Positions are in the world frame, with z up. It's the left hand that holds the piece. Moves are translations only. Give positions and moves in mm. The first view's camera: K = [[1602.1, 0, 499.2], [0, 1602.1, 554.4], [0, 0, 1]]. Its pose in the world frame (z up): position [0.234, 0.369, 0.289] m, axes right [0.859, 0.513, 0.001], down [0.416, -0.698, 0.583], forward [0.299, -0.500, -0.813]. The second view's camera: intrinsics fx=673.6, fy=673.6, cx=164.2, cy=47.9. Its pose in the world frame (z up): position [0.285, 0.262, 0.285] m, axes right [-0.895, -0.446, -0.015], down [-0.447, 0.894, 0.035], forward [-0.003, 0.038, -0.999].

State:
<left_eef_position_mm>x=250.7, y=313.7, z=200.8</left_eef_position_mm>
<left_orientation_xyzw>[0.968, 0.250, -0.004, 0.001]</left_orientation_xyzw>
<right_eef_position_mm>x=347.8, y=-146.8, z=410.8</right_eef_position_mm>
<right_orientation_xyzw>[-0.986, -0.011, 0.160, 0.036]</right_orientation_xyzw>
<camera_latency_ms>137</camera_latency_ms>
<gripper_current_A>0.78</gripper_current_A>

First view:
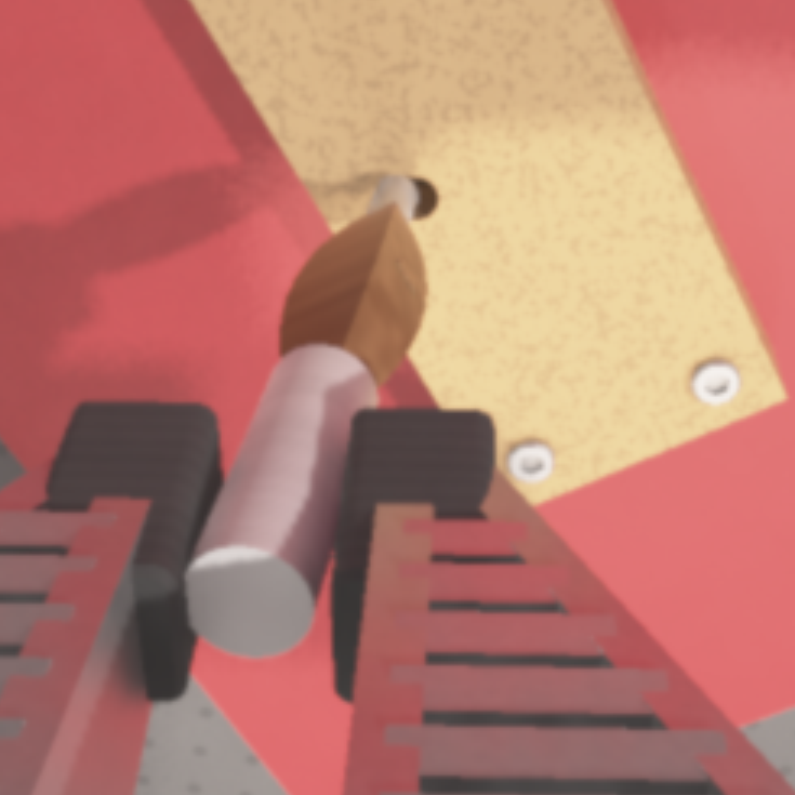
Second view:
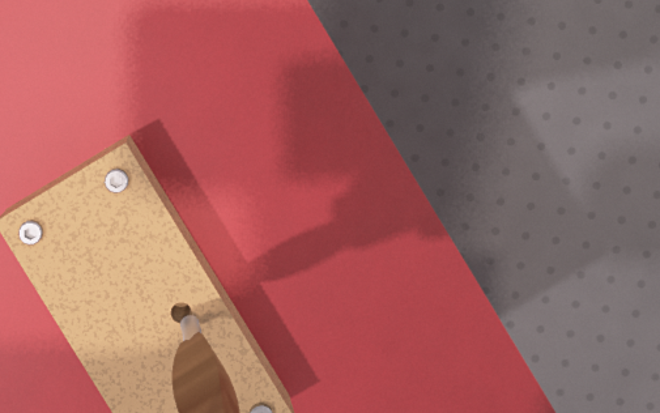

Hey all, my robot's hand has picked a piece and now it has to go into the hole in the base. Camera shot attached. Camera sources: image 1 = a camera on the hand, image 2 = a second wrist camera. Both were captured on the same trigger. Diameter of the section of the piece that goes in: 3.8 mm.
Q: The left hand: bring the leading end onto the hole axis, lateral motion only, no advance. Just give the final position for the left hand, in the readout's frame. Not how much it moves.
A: x=252.8, y=313.3, z=200.8
